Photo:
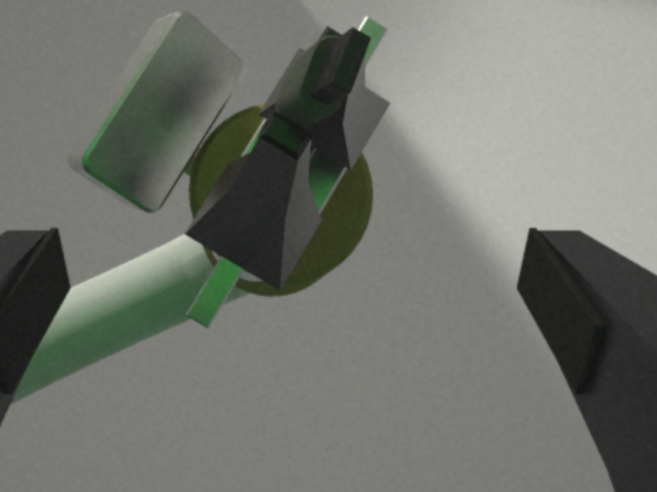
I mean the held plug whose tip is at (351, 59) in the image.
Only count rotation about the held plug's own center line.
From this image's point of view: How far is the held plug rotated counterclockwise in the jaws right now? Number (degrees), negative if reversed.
11

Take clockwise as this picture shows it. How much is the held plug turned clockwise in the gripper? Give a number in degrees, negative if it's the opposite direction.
-11

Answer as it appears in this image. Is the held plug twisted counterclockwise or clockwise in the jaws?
Counterclockwise

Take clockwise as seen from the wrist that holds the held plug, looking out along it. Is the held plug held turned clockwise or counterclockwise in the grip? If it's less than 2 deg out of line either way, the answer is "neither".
Clockwise
